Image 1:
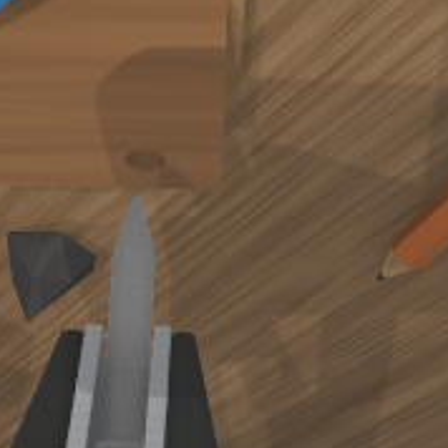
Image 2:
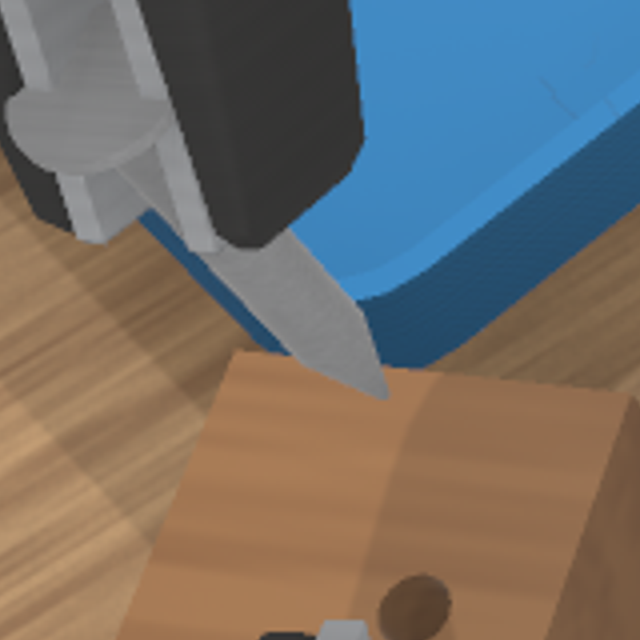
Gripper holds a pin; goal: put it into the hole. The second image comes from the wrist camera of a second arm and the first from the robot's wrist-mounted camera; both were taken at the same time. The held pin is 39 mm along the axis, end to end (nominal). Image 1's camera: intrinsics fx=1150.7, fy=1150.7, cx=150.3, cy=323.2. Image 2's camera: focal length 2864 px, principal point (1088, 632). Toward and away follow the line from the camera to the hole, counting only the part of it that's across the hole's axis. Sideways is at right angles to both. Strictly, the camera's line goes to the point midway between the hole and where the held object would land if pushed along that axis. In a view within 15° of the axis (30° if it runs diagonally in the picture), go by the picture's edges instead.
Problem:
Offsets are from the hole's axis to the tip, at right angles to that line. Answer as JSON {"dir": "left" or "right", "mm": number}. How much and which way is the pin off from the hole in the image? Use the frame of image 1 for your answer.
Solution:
{"dir": "left", "mm": 1}
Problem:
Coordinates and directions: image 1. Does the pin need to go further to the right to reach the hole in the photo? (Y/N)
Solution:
Y
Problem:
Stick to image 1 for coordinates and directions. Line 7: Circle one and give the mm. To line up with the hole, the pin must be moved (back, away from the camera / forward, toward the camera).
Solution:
Back, away from the camera, 12 mm
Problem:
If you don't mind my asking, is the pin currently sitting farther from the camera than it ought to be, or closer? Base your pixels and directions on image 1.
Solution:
closer
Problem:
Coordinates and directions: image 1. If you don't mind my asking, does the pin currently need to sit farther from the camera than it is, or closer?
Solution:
farther
